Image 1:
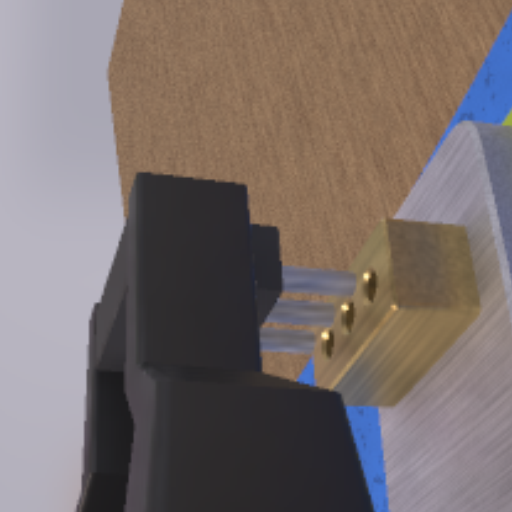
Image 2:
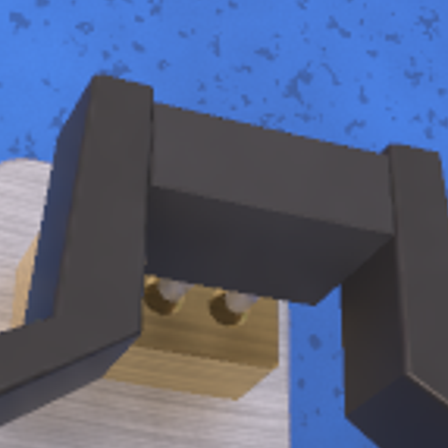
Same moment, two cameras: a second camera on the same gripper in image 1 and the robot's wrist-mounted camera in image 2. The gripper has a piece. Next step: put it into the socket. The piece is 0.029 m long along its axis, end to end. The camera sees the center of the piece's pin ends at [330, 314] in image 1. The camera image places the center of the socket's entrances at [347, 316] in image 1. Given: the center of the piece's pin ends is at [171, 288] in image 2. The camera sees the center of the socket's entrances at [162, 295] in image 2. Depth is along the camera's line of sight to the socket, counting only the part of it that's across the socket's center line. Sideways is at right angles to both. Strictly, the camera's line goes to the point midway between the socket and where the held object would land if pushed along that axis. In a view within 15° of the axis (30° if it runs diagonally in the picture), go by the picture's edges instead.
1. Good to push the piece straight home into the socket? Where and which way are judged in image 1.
Yes. It's lined up and straight, so guide it straight in.

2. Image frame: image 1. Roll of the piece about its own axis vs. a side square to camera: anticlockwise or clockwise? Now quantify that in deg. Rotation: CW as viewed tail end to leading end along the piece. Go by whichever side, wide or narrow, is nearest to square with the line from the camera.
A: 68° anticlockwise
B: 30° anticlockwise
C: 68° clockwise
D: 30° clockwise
B
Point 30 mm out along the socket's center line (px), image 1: [119, 296]
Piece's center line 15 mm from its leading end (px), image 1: [218, 305]
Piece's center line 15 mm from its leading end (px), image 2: [222, 230]
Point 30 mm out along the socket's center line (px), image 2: [270, 173]
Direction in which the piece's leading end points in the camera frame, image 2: [-0.39, 0.61, 0.69]
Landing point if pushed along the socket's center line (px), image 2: [163, 296]
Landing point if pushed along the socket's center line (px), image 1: [348, 316]
